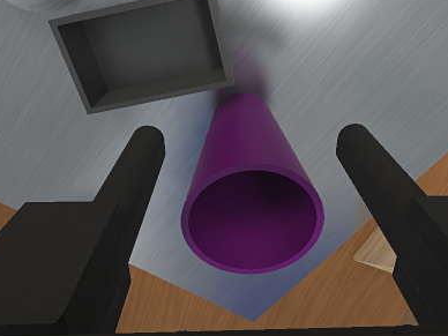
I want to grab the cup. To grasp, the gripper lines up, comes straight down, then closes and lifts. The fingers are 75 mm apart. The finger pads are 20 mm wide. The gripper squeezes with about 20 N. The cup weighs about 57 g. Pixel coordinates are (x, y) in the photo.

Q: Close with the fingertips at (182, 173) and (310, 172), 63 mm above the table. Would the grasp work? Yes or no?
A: Yes
